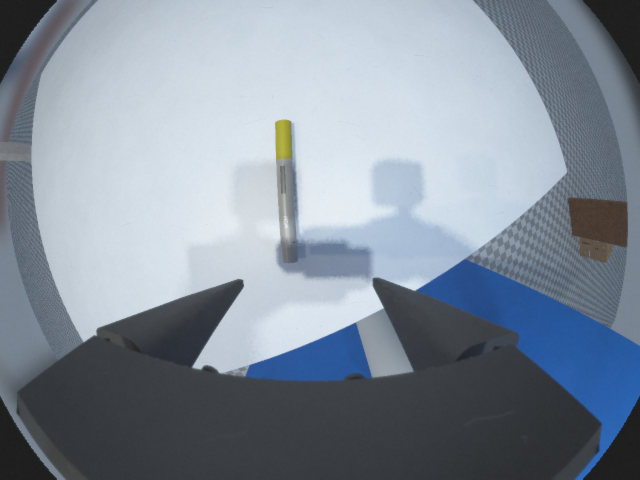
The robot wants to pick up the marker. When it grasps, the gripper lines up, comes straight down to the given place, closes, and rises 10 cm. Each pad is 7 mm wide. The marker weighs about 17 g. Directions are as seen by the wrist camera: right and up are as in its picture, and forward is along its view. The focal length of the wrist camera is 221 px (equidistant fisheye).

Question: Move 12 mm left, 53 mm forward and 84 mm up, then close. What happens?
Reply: It's held firmly, and lifts cleanly.

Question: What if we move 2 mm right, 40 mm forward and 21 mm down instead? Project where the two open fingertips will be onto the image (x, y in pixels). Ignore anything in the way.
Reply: (260, 297) and (363, 296)

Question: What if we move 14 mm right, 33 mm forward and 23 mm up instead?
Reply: (270, 249) and (379, 247)

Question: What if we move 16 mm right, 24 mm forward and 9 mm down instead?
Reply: (271, 289) and (384, 286)

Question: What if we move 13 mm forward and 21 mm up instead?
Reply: (248, 254) and (369, 252)

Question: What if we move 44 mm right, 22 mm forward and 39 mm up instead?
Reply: (304, 231) and (416, 229)

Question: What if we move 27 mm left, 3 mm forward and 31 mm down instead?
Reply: (216, 318) and (333, 322)

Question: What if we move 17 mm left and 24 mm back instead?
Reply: (208, 288) and (353, 289)
